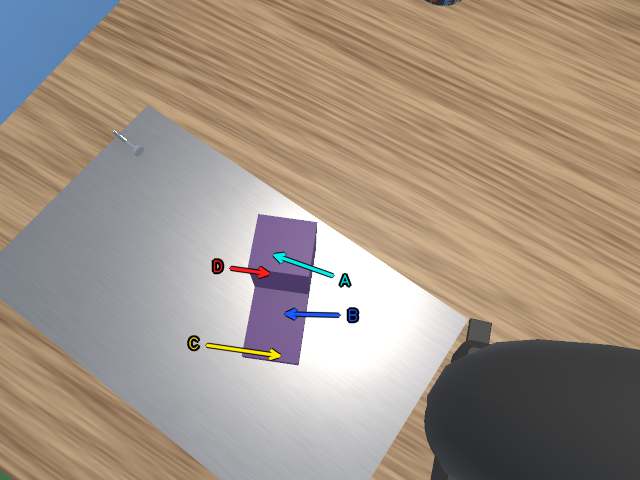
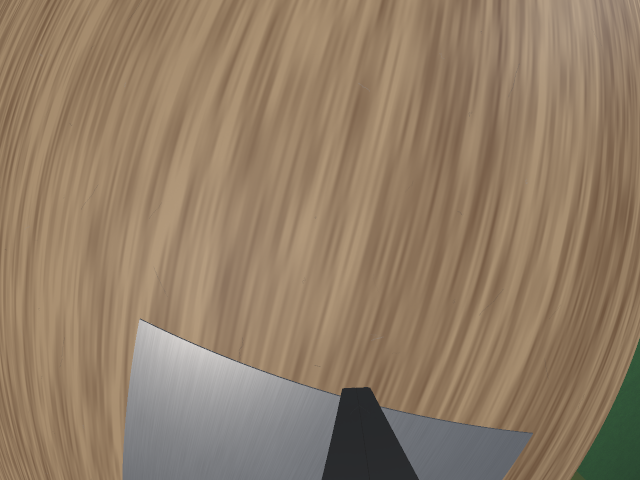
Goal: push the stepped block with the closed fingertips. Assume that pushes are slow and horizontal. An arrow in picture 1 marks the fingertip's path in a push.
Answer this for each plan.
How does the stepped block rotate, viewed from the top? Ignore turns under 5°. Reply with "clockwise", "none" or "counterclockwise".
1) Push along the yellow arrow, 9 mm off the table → counterclockwise
